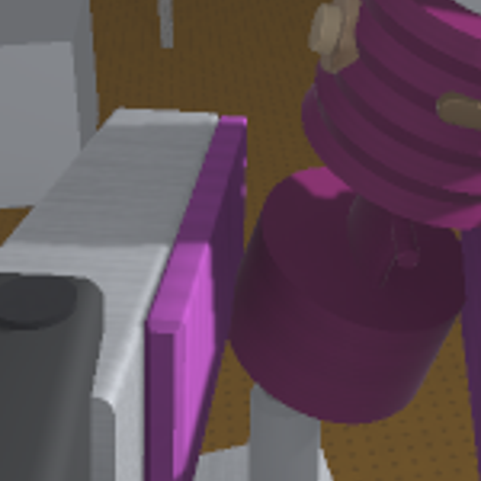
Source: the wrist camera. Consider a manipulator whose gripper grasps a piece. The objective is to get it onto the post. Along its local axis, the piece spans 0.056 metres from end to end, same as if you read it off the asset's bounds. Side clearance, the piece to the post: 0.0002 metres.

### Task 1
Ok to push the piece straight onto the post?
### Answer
No. Tilt the piece's rear end 16 degrees left and 13 degrees farther from the camera, pivoting on its leading end. Move the piece 3.0 mm left and 1.4 mm farther from the camera. Then slide it straight on.

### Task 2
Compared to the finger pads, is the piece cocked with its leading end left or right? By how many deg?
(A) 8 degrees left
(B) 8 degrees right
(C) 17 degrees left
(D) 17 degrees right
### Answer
C

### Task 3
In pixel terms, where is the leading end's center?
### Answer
(324, 334)

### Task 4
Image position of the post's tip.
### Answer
(287, 385)

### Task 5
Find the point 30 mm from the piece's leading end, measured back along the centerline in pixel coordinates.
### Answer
(460, 42)

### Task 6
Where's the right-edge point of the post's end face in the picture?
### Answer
(313, 386)

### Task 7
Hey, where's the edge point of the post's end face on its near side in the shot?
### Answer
(285, 403)

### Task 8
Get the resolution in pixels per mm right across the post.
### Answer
11.8

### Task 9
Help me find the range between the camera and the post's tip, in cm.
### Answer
10.1 cm

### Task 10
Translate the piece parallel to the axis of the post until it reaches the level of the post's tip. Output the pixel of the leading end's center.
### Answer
(321, 398)
